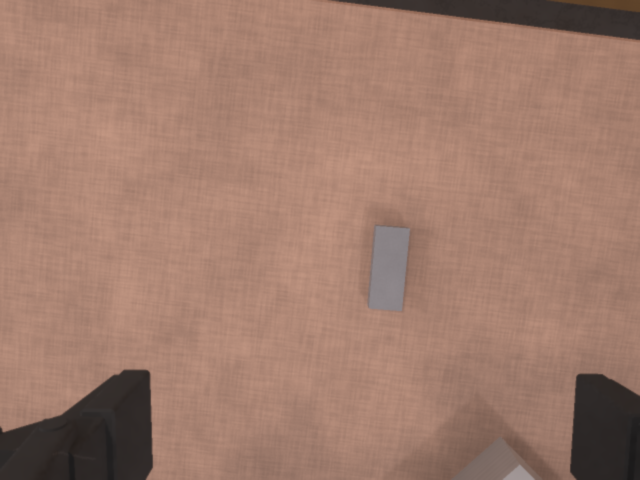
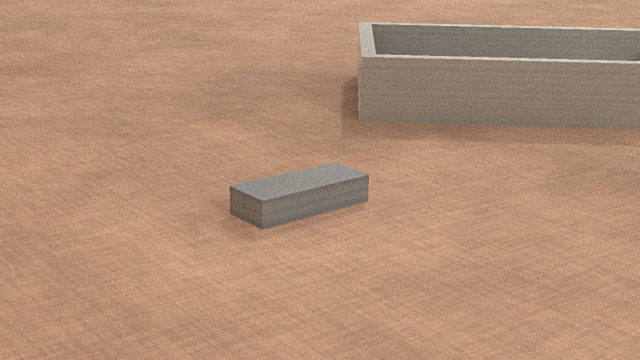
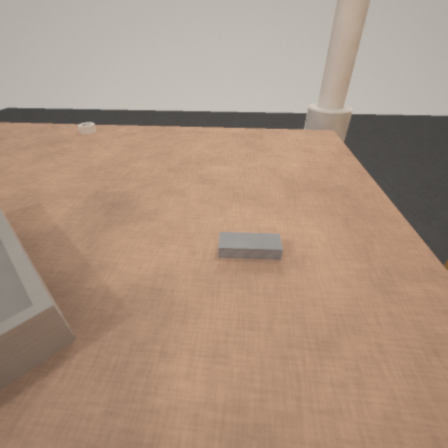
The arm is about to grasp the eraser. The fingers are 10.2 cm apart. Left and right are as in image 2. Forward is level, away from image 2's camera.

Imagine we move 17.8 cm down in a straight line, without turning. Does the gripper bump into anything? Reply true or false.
false
